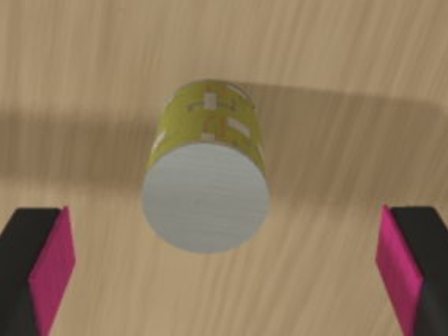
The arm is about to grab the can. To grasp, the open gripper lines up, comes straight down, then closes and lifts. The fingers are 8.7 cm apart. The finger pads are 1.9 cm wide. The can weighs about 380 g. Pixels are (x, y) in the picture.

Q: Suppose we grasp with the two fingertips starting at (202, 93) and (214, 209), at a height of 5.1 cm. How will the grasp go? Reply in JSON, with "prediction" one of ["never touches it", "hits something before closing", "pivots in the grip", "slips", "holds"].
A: {"prediction": "holds"}
